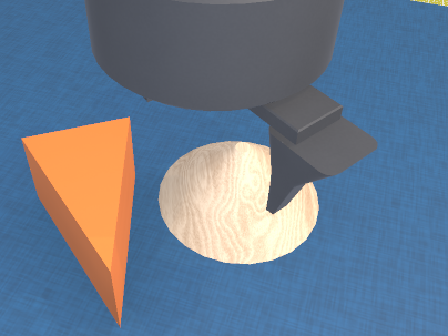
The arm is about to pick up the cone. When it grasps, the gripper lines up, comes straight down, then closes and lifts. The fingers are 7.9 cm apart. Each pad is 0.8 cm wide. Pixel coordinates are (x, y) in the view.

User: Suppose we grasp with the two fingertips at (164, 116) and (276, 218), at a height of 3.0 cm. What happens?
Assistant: The fingers miss it, and close on air.
